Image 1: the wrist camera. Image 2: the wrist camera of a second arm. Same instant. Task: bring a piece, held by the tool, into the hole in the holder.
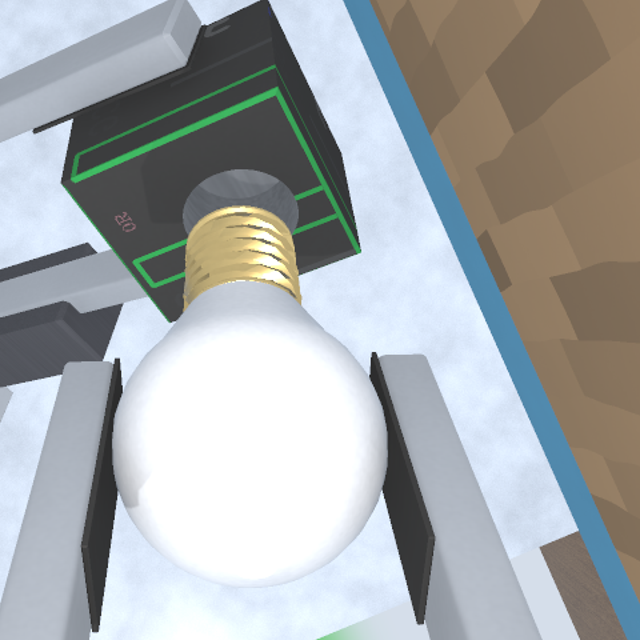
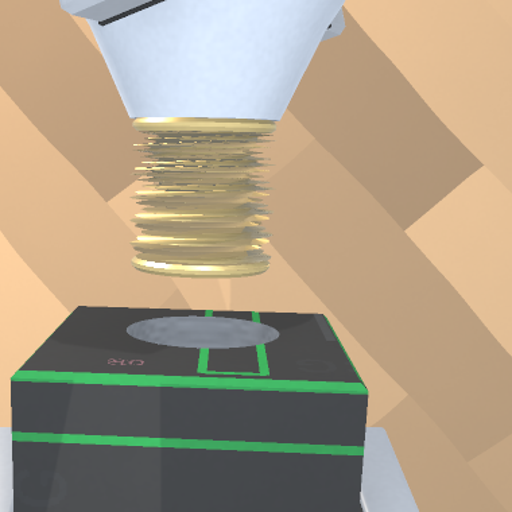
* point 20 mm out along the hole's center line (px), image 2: [207, 161]
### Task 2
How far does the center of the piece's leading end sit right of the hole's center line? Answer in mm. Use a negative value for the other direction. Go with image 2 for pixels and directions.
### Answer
-0.5
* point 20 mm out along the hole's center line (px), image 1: [245, 304]
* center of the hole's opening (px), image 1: [240, 217]
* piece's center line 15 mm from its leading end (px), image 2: [204, 137]
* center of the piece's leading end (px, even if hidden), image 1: [239, 246]
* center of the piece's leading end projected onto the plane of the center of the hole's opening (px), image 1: [238, 215]
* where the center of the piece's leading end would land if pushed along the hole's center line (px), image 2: [198, 331]
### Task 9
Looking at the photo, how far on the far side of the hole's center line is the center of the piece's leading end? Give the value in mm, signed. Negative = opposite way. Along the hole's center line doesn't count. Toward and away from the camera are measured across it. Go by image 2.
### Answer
-0.2
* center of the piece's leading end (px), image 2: [200, 268]
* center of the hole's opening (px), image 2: [202, 330]
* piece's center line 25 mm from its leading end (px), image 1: [245, 369]
